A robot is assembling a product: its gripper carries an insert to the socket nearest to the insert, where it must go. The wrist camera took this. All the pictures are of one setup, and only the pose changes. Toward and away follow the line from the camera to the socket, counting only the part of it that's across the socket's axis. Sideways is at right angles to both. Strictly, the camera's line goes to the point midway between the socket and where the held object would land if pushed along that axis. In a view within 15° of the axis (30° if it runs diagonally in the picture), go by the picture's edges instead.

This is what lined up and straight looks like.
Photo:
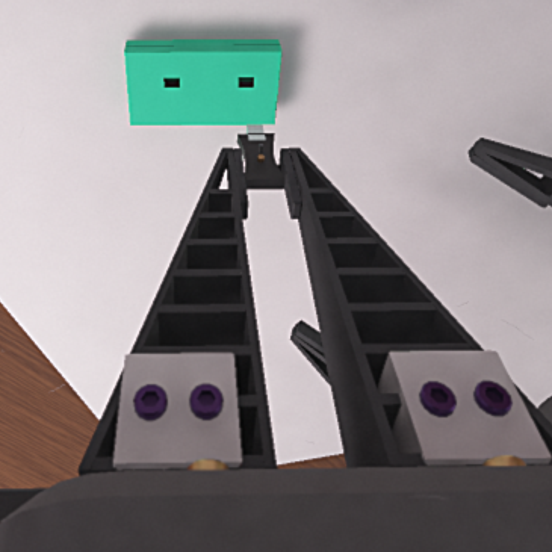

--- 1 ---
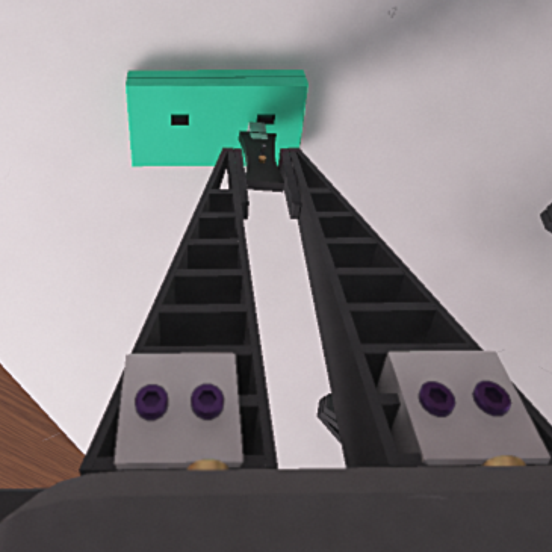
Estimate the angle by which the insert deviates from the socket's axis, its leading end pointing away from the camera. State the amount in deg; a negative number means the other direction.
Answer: -3.1
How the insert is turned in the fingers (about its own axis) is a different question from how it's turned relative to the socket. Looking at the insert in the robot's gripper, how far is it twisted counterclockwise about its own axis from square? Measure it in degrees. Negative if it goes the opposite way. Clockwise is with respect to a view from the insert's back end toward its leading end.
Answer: -5.7
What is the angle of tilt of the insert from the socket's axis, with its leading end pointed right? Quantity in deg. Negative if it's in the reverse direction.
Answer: 1.7
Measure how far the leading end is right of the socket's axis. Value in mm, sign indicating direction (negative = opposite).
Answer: -3.2
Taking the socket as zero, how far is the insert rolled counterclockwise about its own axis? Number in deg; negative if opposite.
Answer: -5.8
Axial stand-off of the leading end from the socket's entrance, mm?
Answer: 0.3 mm

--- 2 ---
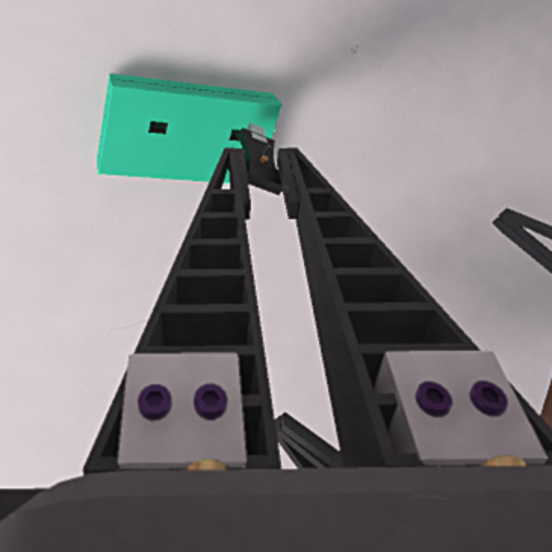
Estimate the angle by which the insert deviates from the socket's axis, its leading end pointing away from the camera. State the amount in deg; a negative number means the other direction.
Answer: 0.0
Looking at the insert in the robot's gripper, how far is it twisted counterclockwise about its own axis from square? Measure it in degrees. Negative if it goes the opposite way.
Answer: -25.3
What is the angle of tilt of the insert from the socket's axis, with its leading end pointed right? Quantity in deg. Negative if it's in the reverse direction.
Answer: 12.9
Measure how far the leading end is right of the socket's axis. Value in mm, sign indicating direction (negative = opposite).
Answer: 5.0
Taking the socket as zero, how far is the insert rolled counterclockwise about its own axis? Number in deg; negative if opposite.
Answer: -12.6
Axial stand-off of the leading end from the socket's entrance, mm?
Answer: 4.3 mm

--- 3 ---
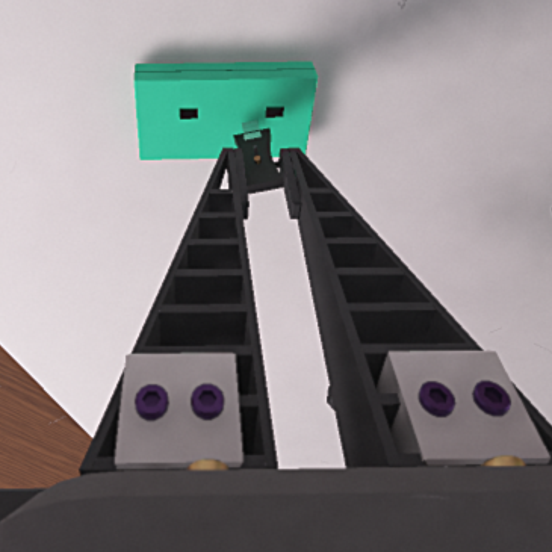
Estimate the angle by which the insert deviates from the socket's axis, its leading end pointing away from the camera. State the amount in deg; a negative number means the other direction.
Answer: -2.9
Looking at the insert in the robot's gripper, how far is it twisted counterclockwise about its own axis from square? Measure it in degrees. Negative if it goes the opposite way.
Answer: 12.5
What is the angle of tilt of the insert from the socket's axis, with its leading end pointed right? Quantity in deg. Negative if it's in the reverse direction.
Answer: -0.8
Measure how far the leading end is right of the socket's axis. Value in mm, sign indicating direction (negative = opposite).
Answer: -7.8
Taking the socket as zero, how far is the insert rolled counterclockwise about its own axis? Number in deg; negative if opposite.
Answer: 12.6
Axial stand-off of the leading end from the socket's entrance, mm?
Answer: 0.9 mm

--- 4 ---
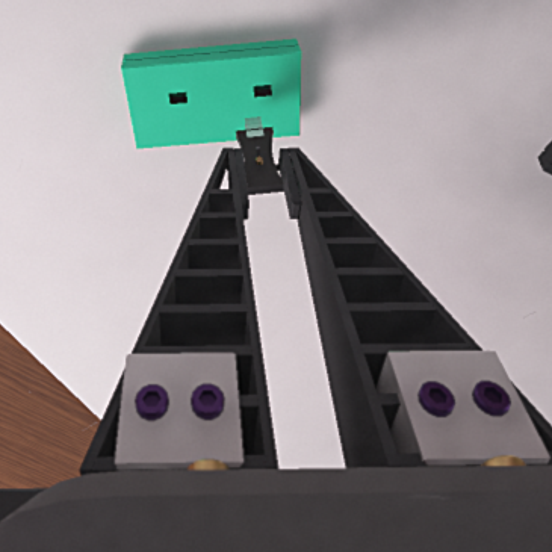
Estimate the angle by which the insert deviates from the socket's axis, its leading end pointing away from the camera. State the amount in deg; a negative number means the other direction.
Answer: -11.4
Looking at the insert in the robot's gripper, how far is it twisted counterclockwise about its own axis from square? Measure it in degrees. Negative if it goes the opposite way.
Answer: 7.1
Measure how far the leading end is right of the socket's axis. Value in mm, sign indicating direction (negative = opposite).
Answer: -4.5
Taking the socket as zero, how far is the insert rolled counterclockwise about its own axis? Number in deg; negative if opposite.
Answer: 1.8
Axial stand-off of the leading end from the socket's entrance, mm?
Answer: 6.2 mm

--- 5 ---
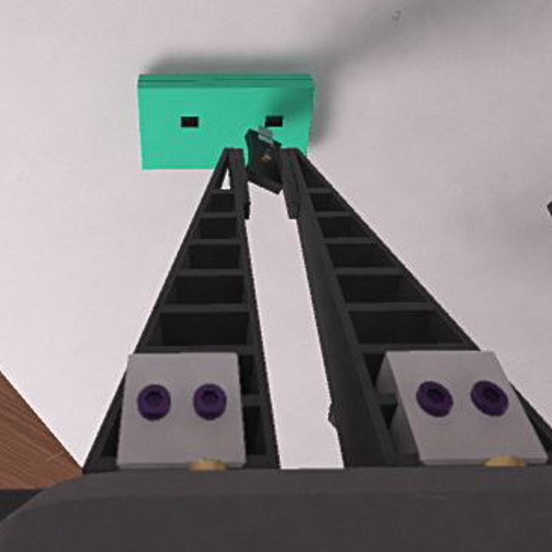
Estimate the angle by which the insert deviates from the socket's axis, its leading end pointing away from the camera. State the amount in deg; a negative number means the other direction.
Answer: 2.5
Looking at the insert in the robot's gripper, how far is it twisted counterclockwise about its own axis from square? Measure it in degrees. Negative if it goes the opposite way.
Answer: -25.4
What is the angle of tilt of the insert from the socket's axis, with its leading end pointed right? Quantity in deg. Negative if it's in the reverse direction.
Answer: 6.3
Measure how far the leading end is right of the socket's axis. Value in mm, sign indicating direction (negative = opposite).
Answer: -3.8
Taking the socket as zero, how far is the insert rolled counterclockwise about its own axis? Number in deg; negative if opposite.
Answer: -25.3
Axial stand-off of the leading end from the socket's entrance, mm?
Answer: 2.6 mm

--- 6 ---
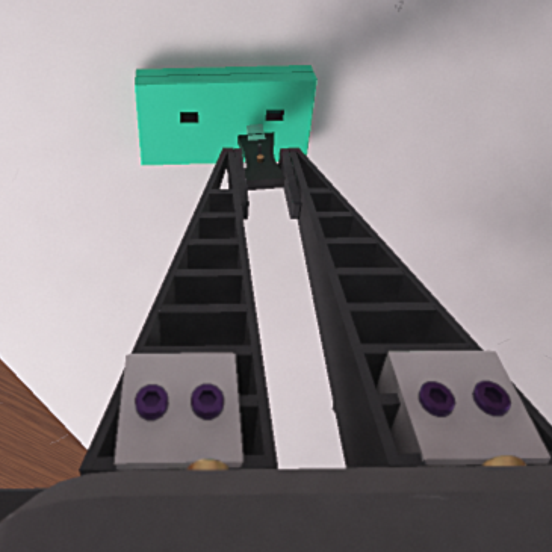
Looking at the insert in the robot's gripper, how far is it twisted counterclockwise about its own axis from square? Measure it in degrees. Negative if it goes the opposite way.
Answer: 5.9
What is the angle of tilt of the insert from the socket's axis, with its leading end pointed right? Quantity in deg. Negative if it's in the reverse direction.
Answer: 1.4
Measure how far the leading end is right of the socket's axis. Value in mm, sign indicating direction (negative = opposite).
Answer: -6.7
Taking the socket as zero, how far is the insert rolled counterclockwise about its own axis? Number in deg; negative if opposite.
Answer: 5.3
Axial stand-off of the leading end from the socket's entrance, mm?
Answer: 1.0 mm

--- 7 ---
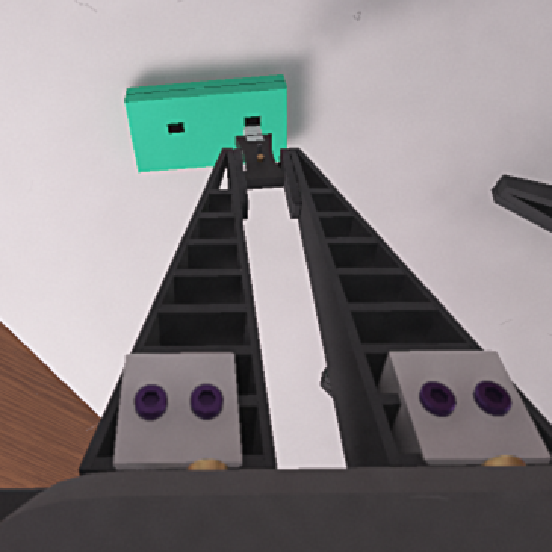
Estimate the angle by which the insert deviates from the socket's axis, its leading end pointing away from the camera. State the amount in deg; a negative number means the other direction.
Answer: 1.7
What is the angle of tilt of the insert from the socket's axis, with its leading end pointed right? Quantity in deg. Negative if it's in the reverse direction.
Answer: -2.5
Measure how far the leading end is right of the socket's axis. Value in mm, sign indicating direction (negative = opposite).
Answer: -0.8
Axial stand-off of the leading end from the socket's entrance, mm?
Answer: 14.8 mm
